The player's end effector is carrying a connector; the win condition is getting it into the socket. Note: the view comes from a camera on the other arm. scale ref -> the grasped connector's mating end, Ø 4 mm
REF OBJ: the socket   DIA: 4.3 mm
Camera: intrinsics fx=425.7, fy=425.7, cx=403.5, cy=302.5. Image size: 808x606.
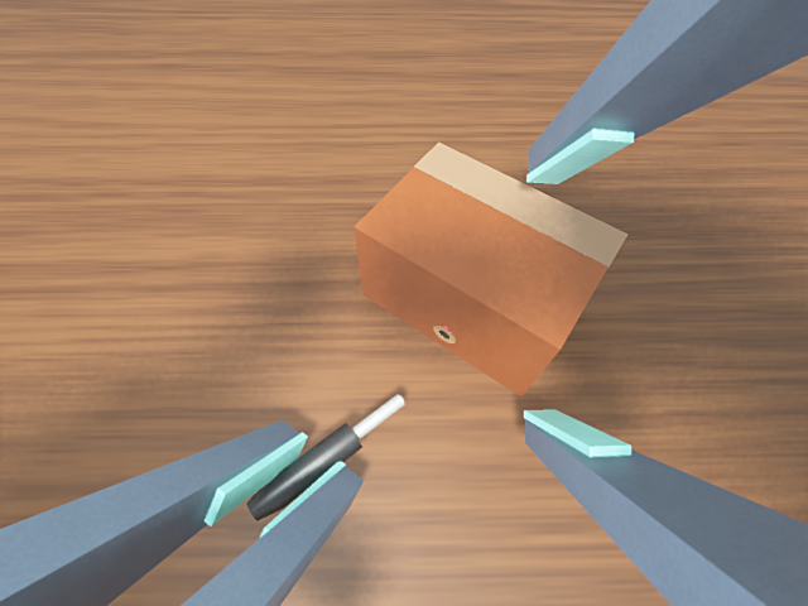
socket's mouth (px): x=444, y=334
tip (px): x=402, y=398
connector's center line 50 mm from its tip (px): x=256, y=508
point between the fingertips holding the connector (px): x=317, y=460
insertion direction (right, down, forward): [0.58, -0.70, 0.41]
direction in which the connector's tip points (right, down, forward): [0.79, -0.53, 0.31]
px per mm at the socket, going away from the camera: 1.2
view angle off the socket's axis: 66°
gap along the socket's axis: 25.7 mm
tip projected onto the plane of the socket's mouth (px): x=448, y=337
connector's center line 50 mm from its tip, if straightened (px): x=289, y=551
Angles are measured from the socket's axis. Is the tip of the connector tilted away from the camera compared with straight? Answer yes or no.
no
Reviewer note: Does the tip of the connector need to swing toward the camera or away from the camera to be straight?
The tip needs to swing 3° away from the camera.
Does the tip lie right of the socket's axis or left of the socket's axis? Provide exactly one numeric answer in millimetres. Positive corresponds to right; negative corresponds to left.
1.4
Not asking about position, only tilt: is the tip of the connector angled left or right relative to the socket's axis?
right
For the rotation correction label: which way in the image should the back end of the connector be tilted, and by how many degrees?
Right, 16°
